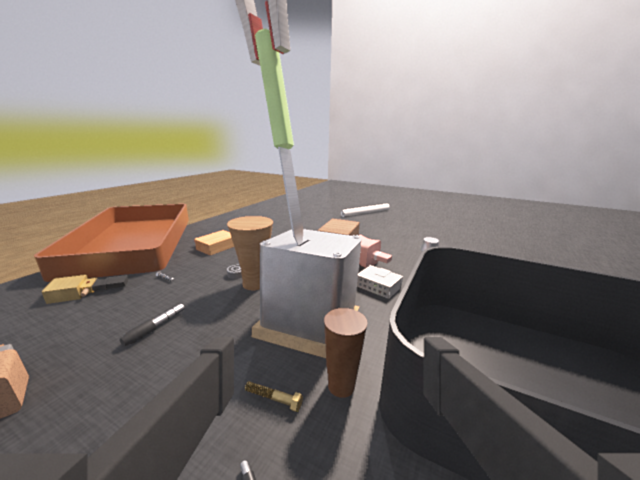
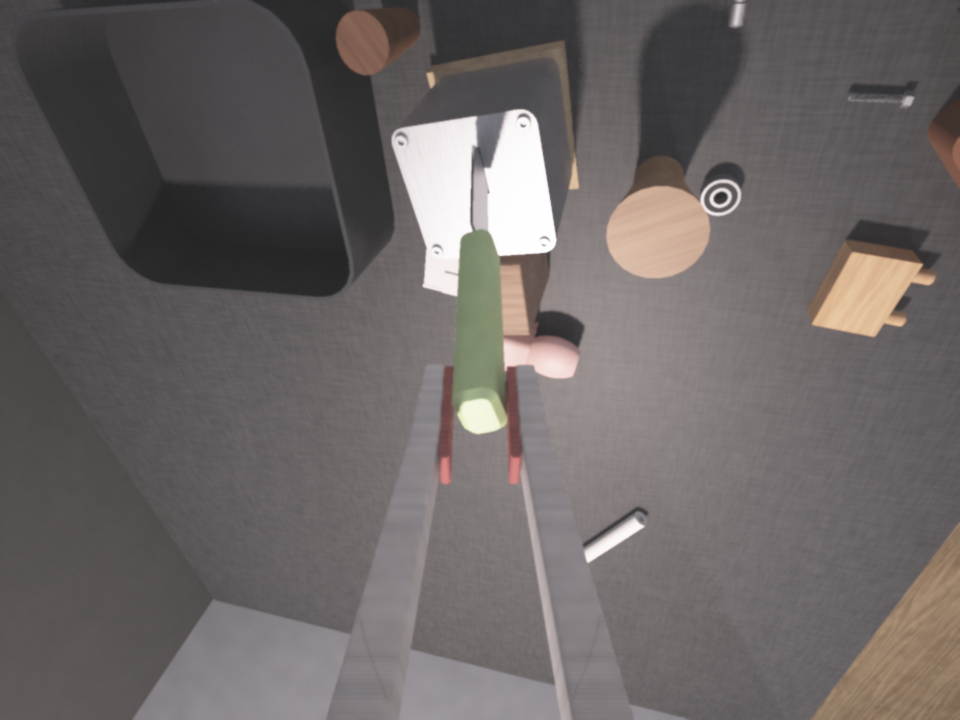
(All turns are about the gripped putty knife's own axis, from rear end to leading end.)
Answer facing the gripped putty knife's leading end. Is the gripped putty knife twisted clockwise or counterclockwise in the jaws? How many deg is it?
Clockwise, 17°
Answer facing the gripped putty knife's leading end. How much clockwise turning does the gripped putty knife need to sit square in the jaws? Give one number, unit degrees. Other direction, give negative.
-17
